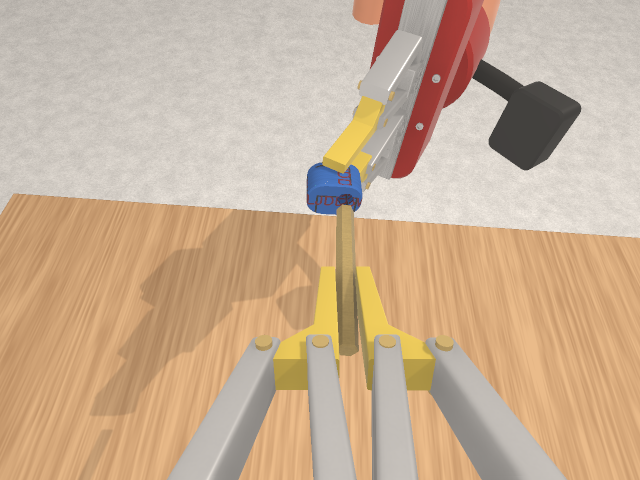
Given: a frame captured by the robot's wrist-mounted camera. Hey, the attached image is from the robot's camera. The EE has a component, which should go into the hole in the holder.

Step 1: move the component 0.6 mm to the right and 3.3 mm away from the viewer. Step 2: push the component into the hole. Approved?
No. Tilt the component's rear end 3° to the right and 7° away from the viewer, pivoting on its tip. Twist it 2° anticlockwise, as seen from its rear end. Then make that move, and push it straight in.
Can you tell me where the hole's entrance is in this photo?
(345, 199)
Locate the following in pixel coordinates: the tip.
(345, 210)
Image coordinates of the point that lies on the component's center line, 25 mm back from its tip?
(345, 250)
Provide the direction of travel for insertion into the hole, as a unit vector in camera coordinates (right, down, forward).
[-0.02, -0.78, 0.63]
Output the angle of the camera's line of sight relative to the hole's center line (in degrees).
45
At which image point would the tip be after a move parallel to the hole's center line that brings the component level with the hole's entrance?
(343, 194)
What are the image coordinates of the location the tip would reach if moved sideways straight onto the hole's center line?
(346, 215)
